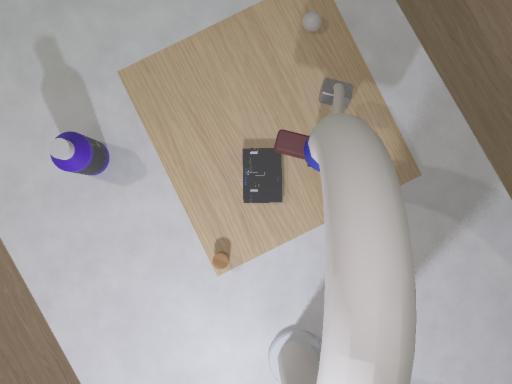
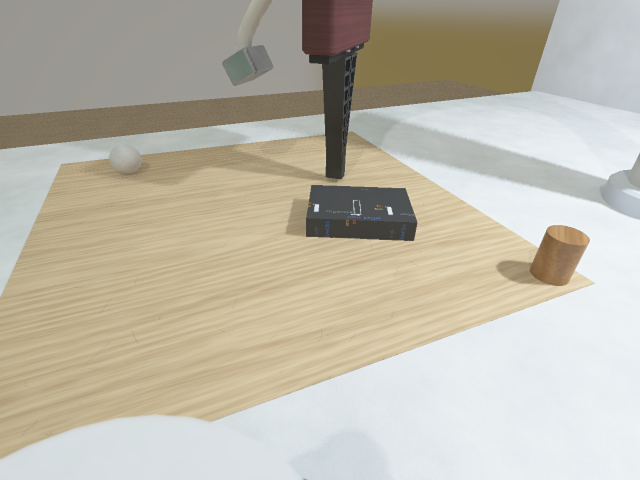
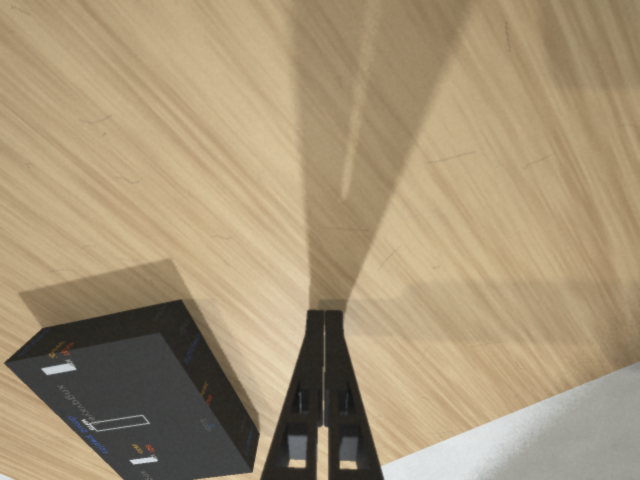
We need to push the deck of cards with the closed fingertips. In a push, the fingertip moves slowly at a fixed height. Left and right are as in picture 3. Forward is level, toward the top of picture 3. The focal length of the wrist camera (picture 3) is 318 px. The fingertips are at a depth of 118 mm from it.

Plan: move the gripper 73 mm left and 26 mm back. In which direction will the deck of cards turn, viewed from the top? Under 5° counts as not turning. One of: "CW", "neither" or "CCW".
CCW

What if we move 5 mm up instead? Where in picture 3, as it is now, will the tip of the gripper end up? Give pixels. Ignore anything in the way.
[324, 336]

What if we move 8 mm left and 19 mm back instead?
[303, 363]

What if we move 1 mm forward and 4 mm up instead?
[324, 334]
